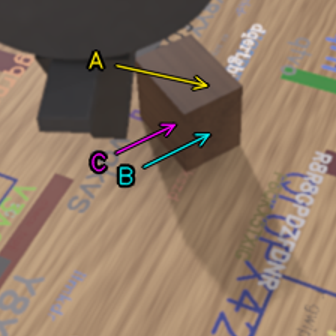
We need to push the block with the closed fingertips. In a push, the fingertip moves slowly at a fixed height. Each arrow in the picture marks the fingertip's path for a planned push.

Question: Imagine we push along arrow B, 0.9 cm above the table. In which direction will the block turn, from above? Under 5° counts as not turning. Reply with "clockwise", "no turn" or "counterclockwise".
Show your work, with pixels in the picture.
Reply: The push goes from [144, 166] to [208, 134].
In the picture, it goes mostly right.
The center of mass is at [188, 102]. Projected to the push's height, it's at [189, 118].
The push's line passes below the center of mass.
Pushing right, below the center of mass, turns it counterclockwise.
Answer: counterclockwise
